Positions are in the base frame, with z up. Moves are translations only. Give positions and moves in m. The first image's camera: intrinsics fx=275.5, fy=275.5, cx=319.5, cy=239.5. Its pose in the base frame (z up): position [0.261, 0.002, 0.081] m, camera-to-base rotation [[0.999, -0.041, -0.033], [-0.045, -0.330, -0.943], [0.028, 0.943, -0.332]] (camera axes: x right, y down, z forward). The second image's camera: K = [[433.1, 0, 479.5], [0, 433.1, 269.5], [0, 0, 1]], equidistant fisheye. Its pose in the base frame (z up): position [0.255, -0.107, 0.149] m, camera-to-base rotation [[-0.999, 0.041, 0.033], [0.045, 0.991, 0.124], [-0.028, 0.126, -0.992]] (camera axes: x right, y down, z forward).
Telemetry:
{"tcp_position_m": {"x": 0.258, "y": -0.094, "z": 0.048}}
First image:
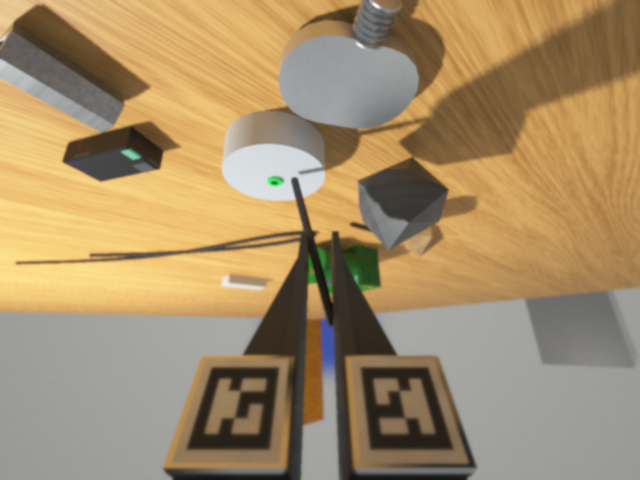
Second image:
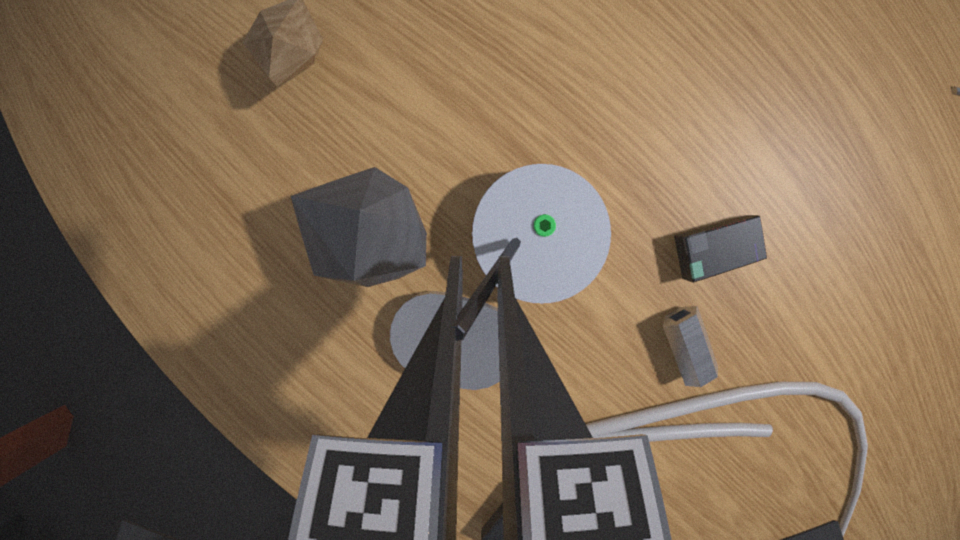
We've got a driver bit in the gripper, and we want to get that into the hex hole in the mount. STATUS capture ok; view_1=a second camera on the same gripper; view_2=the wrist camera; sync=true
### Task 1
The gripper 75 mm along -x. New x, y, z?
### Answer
{"x": 0.183, "y": -0.094, "z": 0.048}
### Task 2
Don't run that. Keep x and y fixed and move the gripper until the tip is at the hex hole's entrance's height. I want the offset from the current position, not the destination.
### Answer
{"x": 0.000, "y": 0.000, "z": -0.001}
